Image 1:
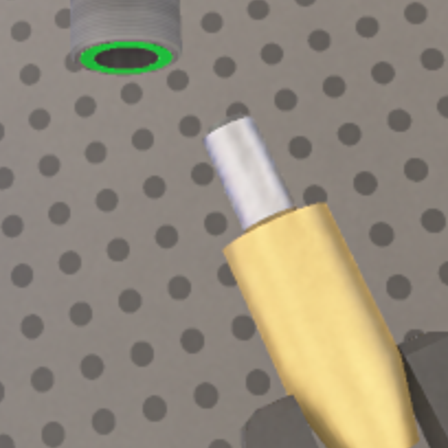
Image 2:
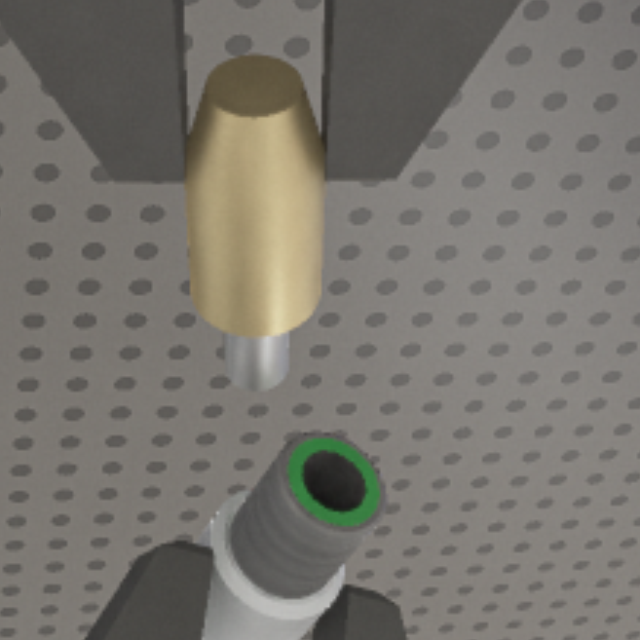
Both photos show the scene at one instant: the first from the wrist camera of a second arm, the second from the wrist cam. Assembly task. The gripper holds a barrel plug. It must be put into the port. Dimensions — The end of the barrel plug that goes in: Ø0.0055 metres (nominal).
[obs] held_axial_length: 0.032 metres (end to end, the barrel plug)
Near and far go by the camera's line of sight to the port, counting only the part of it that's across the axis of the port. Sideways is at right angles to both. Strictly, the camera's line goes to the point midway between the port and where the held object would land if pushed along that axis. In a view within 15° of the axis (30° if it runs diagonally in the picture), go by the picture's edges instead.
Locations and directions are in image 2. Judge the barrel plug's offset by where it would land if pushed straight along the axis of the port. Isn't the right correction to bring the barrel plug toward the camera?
Yes

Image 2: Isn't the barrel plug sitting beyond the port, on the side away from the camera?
Yes

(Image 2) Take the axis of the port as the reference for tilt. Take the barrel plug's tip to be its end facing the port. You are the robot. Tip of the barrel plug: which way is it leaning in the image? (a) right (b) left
a

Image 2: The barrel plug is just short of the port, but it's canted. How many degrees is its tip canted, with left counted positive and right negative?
-20°
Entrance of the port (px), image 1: (126, 58)
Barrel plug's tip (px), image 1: (224, 122)
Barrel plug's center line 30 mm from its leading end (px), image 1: (370, 430)
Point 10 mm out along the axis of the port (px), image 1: (128, 161)
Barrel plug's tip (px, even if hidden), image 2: (256, 371)
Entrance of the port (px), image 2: (333, 481)
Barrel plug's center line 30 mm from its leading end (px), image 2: (254, 110)
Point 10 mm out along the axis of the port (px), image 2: (382, 419)
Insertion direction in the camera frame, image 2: [-0.36, 0.64, 0.68]
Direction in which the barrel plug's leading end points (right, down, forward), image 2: [0.01, 0.71, 0.70]
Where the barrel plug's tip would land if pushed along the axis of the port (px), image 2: (236, 402)
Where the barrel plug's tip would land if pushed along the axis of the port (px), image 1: (222, 75)

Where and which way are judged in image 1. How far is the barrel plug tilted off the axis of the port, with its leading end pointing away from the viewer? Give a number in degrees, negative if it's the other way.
-2

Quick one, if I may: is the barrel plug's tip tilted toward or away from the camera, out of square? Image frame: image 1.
Toward
